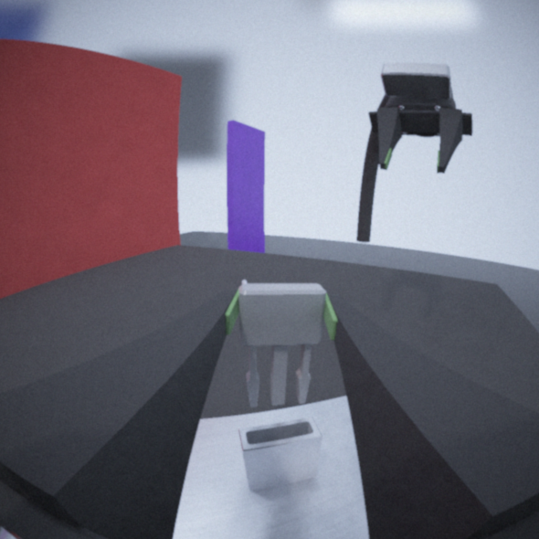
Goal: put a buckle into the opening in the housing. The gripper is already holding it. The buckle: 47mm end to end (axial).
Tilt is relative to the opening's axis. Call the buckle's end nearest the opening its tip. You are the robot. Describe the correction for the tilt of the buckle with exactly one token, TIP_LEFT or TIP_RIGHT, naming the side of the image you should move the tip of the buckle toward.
TIP_RIGHT
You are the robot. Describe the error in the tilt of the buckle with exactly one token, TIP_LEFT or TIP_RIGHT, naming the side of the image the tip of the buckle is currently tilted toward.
TIP_LEFT
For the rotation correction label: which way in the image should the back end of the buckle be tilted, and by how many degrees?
Left, 3°
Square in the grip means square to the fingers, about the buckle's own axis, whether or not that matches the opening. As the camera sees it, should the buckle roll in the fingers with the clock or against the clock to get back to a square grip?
with the clock
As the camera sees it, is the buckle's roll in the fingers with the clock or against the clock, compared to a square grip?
against the clock
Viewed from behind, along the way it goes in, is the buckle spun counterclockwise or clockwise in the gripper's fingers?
counterclockwise
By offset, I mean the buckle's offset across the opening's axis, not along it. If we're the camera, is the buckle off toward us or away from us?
away from us
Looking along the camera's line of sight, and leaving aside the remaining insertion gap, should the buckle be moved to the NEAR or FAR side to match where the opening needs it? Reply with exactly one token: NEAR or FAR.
NEAR
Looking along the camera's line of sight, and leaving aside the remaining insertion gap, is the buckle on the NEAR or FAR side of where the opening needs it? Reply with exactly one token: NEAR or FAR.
FAR
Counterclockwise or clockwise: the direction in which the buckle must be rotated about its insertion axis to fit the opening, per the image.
counterclockwise
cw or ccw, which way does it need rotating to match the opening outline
ccw
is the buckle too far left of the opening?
yes
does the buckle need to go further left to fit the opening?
no
